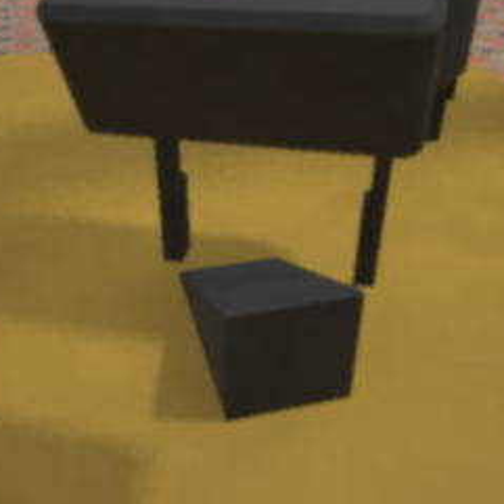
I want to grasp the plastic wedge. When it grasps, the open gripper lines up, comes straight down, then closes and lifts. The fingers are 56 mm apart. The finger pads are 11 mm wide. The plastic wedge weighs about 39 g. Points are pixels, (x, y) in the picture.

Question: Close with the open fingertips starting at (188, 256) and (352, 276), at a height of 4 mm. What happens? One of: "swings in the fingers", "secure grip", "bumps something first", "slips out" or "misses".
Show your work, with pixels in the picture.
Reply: Way in: clear.
The fingers overlap it by 6 mm from their tips.
They meet a corner or a slope.
That's too steep for friction to hold.
Answer: slips out
